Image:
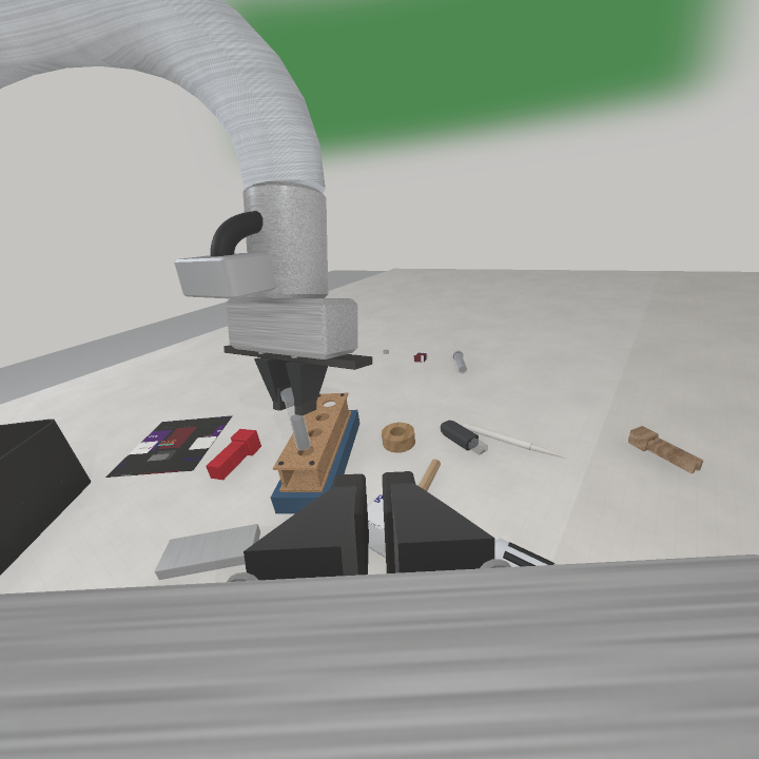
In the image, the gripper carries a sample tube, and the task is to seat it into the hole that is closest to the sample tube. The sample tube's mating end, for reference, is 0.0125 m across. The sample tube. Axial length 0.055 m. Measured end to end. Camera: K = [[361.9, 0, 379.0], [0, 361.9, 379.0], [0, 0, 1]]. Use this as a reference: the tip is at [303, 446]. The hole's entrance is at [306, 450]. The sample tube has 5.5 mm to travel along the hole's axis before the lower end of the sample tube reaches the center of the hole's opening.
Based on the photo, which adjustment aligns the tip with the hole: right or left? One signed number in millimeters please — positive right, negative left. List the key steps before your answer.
Tip at [303, 446], hole at [306, 450]
Gap along the axis ≈ 5.5 mm
Pushed straight in, it lands at [305, 451]
Its miss has a component of 1.1 px left
Scale that way ≈ 1.17 px/mm
Offset = 1.1 / 1.17 = 0.9 mm
So: 0.9
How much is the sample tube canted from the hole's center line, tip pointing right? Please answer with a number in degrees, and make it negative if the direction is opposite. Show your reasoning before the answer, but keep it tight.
Tip at [303, 446]
50 mm back along its center line: [291, 396]
If it were straight, that would be at [291, 396]
The difference has a component of 0.0 px right
At about 1.27 px/mm, that's 0.0 / 1.27 = 0.0 mm
Its top leans asin(0.0 / 50) = 0° that way
So: 0
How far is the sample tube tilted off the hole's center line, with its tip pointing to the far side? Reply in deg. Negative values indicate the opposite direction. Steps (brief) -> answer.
If it were straight, the sample tube would be seen about 56° from end-on
It's seen about 56° from end-on
Its top leans 56 - 56 = 0°
So: 0
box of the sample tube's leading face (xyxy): [297, 442, 310, 450]
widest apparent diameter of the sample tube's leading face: 13 px
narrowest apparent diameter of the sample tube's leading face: 7 px
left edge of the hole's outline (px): [297, 453]
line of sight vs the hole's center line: 55 deg
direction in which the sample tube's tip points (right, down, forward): [0.11, 0.89, 0.44]
